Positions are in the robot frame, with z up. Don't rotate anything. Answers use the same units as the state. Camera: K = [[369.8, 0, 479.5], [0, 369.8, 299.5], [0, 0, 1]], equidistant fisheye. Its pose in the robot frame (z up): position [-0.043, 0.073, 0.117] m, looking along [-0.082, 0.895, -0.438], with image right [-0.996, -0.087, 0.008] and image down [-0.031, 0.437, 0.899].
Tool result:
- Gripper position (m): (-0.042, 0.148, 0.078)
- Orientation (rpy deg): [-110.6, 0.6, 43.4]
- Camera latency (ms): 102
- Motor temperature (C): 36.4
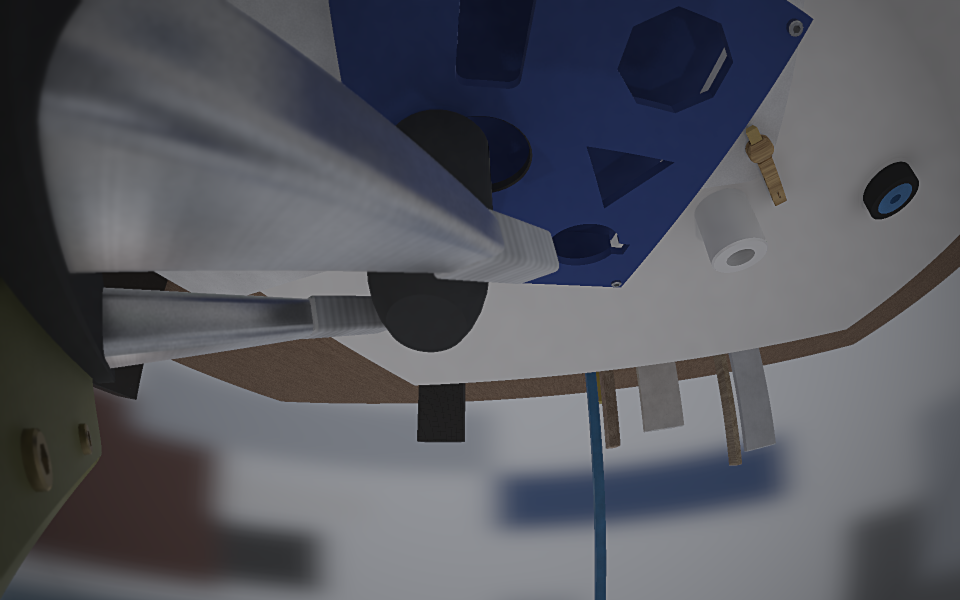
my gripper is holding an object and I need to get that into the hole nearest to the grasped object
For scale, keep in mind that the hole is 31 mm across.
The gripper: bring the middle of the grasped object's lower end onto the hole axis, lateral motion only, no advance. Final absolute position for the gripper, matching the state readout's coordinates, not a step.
(-0.054, 0.152, 0.078)

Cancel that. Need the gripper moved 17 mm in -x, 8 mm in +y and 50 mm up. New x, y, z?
(-0.059, 0.156, 0.128)
